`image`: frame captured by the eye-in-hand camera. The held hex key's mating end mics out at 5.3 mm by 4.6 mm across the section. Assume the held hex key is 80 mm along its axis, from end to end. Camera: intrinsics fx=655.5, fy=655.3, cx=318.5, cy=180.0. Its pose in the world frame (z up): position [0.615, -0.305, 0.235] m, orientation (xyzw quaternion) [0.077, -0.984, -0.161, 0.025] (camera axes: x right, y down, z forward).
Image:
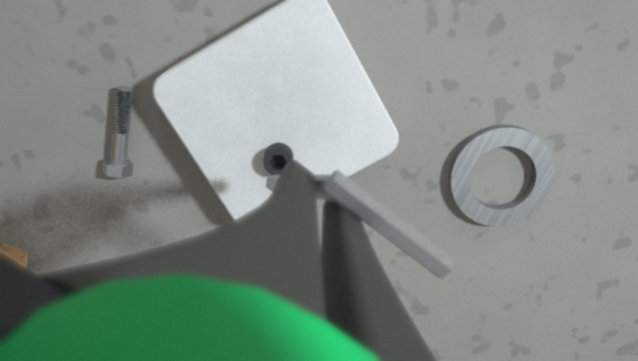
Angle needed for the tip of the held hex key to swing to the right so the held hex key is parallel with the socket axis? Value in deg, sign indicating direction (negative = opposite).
10

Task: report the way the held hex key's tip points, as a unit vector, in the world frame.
[0.16, 0.33, -0.93]

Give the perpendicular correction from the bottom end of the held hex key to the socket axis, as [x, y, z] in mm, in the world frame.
[-0.6, -0.2, 0.0]

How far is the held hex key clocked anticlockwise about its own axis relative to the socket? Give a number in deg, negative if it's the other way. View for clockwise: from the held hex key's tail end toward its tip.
22

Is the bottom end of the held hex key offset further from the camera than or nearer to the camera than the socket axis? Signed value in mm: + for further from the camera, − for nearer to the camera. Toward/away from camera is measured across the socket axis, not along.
0.2

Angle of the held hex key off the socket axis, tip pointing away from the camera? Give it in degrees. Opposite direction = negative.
20

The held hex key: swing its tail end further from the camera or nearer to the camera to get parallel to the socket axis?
further

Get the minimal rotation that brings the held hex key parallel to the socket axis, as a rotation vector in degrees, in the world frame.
[-20, 9, 0]
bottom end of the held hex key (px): [273, 183]
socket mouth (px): [278, 162]
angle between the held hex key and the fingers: 23°
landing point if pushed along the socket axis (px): [276, 162]
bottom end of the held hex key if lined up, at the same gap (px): [275, 183]
